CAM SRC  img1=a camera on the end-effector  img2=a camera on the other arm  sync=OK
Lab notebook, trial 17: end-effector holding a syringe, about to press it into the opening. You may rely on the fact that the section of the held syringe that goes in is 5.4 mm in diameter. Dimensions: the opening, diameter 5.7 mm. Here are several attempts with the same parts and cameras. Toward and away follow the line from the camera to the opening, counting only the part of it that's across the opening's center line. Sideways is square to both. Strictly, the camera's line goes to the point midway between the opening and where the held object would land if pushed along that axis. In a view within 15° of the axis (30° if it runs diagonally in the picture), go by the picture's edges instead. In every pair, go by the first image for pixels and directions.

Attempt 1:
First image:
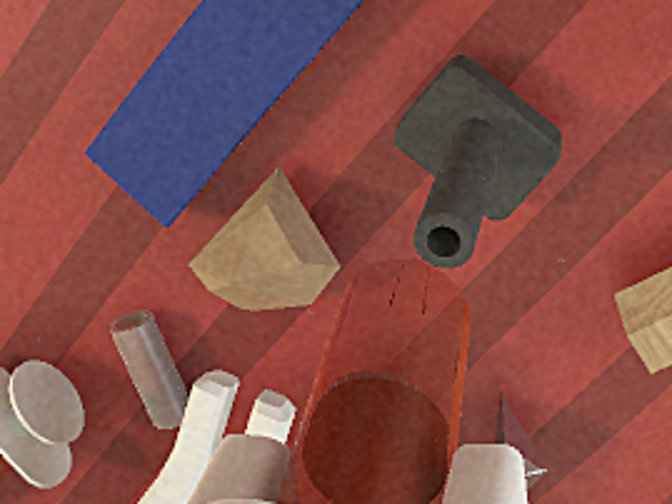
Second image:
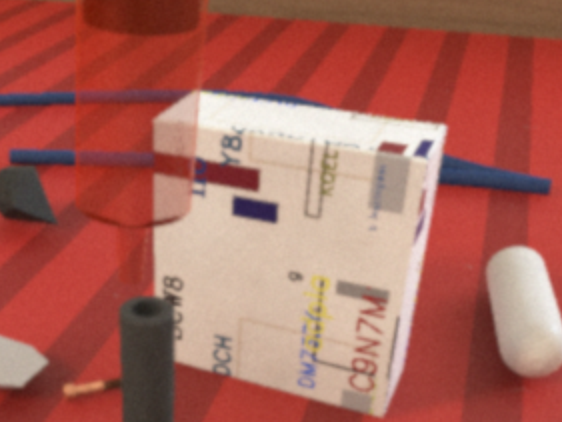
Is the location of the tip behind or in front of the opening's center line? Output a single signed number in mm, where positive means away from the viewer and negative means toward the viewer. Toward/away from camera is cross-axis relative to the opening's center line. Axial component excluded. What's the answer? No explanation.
2.5
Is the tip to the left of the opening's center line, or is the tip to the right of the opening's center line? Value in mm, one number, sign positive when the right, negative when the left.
-2.8
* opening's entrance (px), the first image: (443, 242)

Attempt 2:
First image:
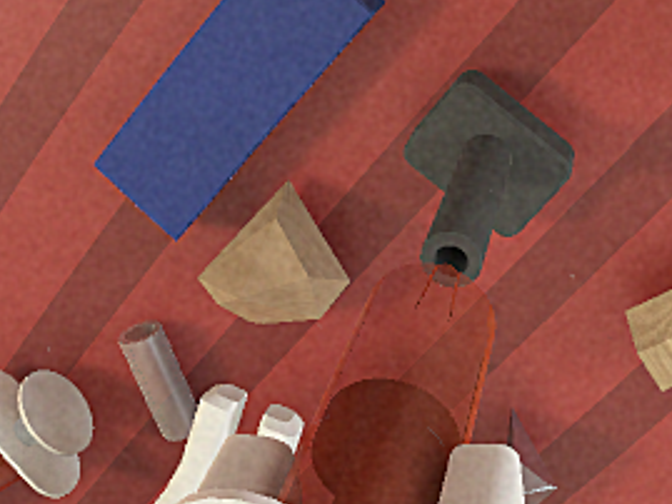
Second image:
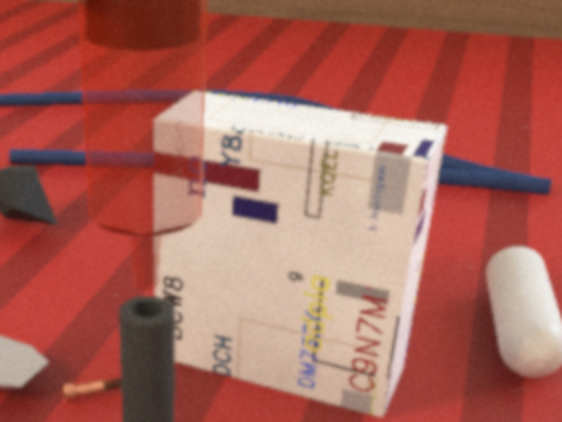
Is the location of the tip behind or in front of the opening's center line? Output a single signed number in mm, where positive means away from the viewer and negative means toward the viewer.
0.0
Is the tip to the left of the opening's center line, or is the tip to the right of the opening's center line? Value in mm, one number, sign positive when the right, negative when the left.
0.0
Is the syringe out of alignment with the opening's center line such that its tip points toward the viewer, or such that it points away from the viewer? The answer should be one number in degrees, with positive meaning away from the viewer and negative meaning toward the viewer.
0.0
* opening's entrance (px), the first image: (450, 261)

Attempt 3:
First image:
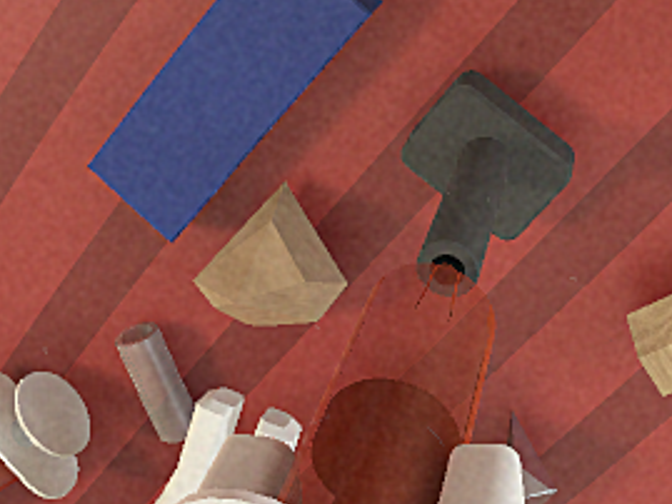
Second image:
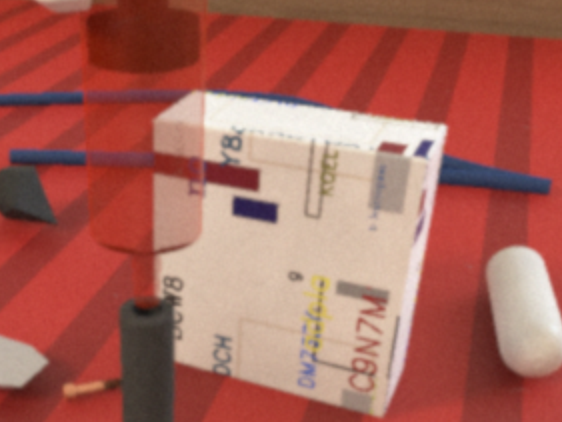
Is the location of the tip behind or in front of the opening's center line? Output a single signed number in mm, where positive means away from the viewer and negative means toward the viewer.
0.1
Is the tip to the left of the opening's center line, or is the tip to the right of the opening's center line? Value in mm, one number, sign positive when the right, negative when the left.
0.1
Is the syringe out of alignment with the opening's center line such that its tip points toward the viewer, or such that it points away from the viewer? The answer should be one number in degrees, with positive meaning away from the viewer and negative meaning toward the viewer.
0.9
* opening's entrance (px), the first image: (447, 270)

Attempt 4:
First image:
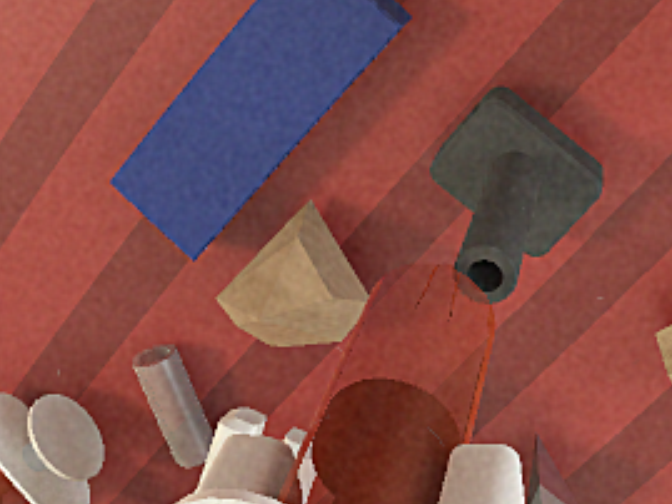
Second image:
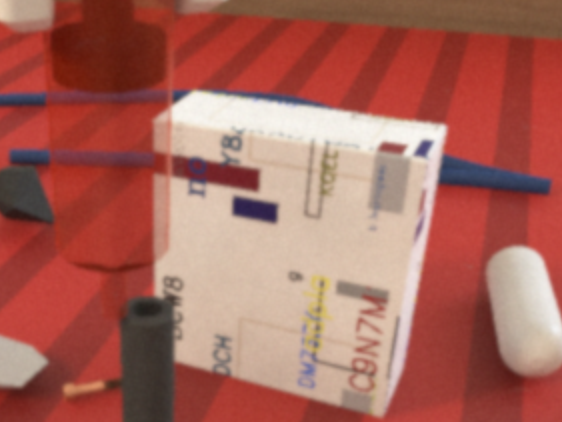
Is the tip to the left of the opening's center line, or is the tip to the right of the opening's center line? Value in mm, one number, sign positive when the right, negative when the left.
-5.9
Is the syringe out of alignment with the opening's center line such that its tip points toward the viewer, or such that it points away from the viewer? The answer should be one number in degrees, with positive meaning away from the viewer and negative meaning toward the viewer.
-1.9
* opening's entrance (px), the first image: (485, 276)

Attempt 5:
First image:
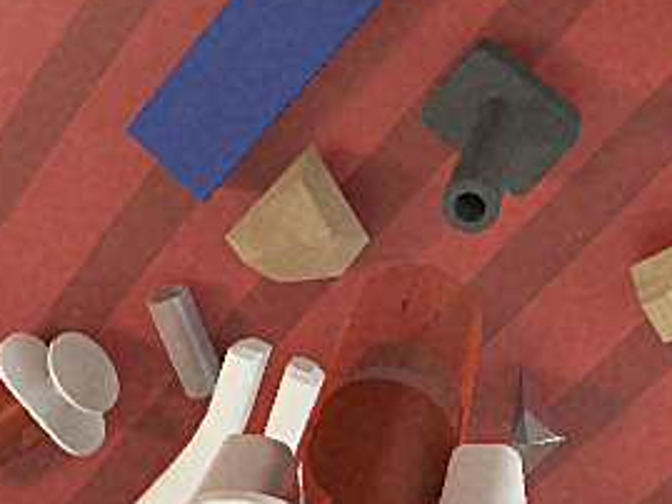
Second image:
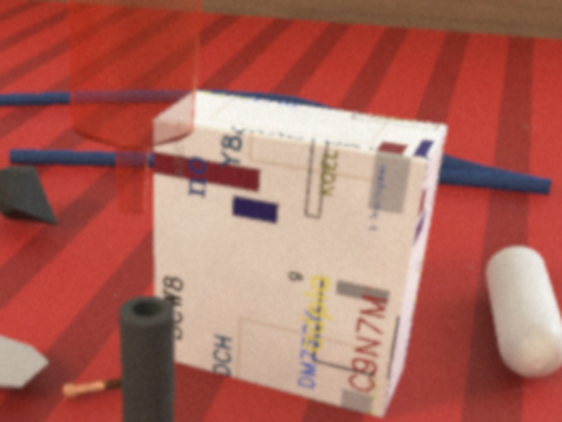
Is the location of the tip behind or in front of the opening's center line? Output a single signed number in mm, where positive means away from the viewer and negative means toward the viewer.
3.7
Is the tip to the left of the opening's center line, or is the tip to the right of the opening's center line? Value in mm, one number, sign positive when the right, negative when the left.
-2.3
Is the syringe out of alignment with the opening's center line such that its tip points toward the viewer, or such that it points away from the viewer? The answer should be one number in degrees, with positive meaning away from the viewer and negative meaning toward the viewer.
1.1
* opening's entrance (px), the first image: (469, 207)

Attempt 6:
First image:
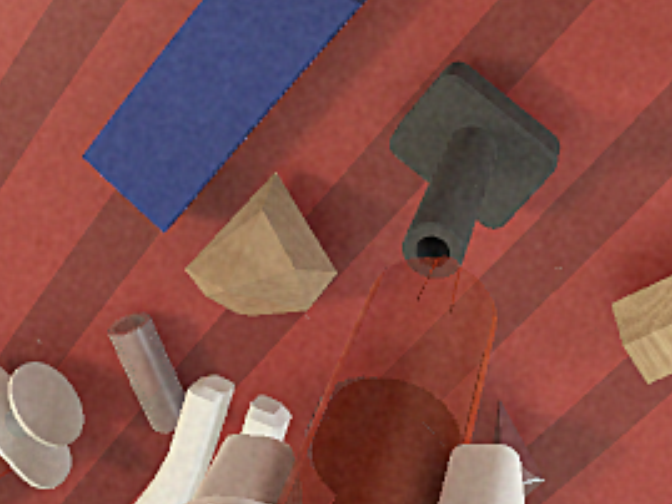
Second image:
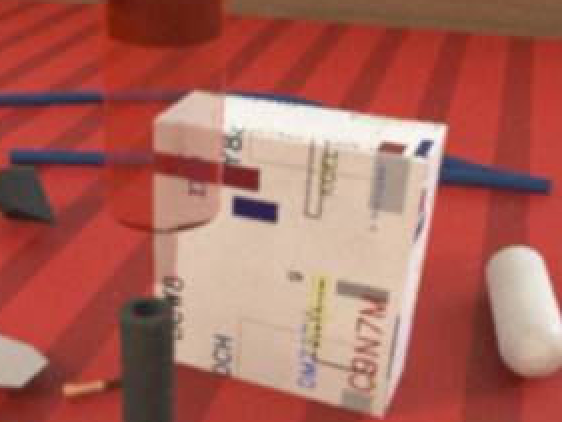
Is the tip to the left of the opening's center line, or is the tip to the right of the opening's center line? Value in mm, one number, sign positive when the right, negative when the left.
3.0
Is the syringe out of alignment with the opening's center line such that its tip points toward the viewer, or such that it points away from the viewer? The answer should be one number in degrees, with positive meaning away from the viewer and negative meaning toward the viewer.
-1.2
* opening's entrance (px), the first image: (432, 251)
